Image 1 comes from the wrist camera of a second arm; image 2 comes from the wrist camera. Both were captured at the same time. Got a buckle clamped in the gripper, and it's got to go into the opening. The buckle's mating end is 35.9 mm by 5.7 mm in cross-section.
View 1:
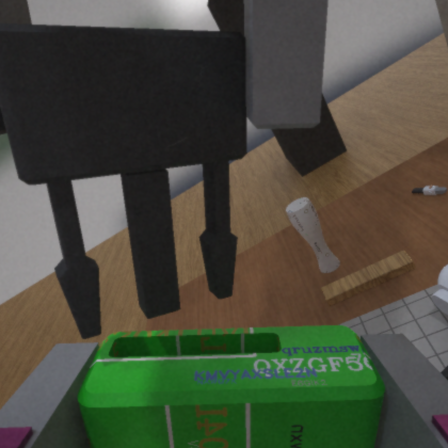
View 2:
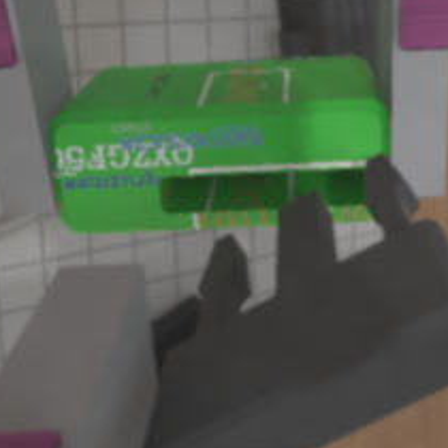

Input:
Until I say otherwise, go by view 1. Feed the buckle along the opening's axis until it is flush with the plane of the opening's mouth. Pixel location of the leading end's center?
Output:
[164, 346]

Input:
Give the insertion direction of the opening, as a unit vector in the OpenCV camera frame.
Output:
[0.03, 0.91, 0.41]

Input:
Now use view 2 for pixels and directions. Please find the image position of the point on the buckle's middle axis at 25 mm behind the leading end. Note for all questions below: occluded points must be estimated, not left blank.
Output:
[308, 288]

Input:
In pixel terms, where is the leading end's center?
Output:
[305, 210]

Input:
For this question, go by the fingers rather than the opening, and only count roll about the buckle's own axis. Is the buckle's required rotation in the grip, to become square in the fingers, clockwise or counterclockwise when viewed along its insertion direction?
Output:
Clockwise

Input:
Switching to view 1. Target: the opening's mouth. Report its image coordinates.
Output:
[195, 344]

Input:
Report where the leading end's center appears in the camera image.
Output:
[159, 309]

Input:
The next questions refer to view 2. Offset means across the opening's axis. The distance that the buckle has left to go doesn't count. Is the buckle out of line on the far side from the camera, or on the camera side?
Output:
On the camera side, 0.6 mm.

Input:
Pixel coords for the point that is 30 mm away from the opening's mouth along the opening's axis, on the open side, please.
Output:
[258, 275]

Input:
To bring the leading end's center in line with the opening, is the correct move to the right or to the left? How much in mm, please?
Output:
6.9 mm left

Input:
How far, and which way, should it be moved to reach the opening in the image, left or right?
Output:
6.9 mm left

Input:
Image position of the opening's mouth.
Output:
[265, 191]

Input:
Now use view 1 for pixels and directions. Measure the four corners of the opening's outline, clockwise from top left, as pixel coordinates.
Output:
[115, 337], [278, 332], [282, 352], [106, 357]

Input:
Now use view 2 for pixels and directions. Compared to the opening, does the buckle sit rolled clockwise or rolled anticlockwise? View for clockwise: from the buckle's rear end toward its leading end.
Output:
anticlockwise

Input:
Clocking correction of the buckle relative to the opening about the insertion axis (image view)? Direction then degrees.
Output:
CW 27.5 deg

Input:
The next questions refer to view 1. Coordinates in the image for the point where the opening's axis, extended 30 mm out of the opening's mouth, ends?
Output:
[186, 214]

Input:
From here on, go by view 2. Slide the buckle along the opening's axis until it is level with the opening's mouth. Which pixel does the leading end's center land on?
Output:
[304, 188]

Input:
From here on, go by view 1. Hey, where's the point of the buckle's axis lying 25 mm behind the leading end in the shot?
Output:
[146, 193]

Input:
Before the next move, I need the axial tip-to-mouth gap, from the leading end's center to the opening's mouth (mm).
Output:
9.4

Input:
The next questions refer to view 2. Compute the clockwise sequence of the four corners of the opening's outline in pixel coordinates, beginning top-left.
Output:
[157, 176], [370, 167], [370, 205], [161, 214]

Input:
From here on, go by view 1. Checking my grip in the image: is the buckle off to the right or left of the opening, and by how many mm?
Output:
Left, 6.9 mm

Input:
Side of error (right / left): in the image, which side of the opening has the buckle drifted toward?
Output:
Left
